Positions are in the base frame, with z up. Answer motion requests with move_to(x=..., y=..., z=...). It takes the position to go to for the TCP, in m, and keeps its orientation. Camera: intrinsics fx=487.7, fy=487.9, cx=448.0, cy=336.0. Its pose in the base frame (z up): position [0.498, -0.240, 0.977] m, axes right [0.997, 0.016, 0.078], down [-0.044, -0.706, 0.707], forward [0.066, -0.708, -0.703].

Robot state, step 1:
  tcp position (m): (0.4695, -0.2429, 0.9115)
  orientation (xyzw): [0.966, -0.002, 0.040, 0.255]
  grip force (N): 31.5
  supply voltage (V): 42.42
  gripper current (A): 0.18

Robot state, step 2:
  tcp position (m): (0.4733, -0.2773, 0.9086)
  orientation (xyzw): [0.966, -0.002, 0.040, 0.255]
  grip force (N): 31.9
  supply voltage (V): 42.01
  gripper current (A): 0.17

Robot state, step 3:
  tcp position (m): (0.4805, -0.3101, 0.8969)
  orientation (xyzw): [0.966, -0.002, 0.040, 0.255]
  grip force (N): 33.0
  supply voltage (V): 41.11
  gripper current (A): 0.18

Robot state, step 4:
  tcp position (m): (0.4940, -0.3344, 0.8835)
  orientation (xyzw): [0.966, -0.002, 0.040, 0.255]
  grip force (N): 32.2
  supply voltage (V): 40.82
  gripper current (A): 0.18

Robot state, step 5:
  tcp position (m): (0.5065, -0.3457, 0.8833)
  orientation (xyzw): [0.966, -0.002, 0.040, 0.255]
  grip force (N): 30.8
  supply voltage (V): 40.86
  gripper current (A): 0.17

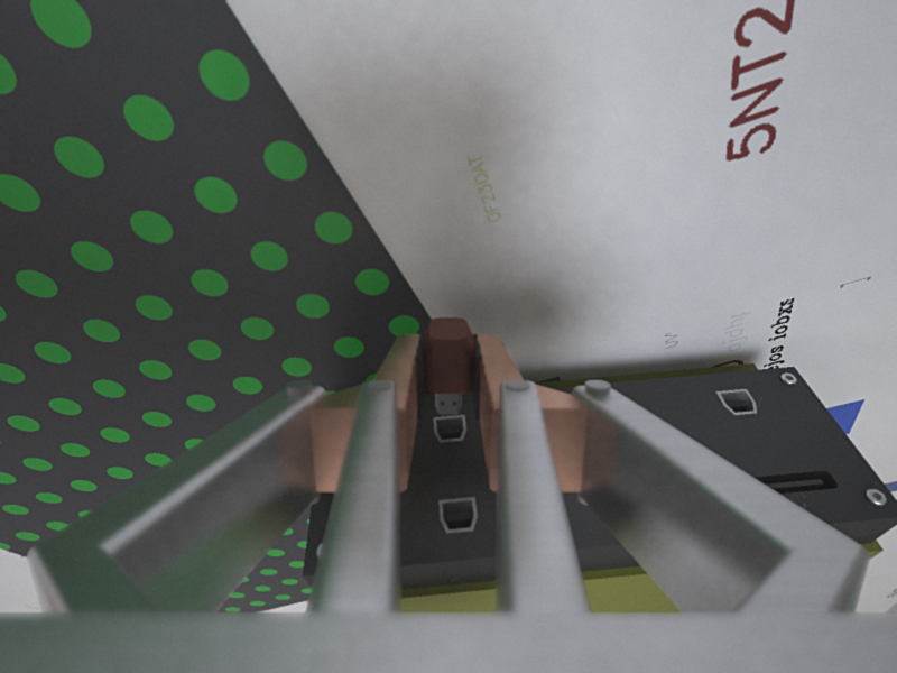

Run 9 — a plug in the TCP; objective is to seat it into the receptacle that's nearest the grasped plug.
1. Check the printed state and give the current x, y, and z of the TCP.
(0.5065, -0.3457, 0.8833)
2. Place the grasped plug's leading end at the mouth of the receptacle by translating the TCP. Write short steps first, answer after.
Now at (0.5065, -0.3457, 0.8833)
Move by (0.0006, -0.0102, 0.0016)
x: 0.5065 + 0.0006 = 0.5071
y: -0.3457 - 0.0102 = -0.3559
z: 0.8833 + 0.0016 = 0.8849
Answer: move_to(x=0.5071, y=-0.3559, z=0.8849)
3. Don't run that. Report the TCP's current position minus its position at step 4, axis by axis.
(0.0125, -0.0113, -0.0002)
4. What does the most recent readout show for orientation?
[0.966, -0.002, 0.040, 0.255]
